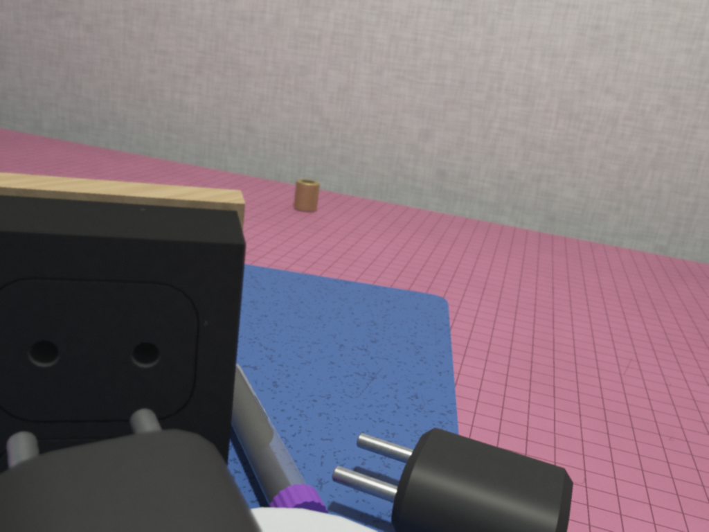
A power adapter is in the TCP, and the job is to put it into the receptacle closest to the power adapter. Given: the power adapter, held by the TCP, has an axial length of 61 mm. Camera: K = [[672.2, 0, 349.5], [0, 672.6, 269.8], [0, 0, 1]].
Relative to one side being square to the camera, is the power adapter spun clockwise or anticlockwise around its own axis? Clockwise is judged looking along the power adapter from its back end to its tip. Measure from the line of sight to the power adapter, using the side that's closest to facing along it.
clockwise

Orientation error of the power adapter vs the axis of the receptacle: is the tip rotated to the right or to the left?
left

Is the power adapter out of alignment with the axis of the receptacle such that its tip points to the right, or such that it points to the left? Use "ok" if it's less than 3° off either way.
left

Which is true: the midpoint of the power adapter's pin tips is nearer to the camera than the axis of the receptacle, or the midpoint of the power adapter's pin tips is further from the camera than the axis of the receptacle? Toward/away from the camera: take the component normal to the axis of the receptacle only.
further

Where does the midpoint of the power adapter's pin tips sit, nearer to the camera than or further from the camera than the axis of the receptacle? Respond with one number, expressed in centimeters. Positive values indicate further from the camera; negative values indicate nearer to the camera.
0.22

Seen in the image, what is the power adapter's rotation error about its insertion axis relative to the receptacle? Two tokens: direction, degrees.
anticlockwise 3

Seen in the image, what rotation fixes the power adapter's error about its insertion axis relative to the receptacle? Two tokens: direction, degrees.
clockwise 3
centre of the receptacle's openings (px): [95, 353]
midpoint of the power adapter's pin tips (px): [84, 429]
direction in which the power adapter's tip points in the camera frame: [-0.47, -0.35, 0.81]
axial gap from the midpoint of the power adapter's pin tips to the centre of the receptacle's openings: 2.32 cm
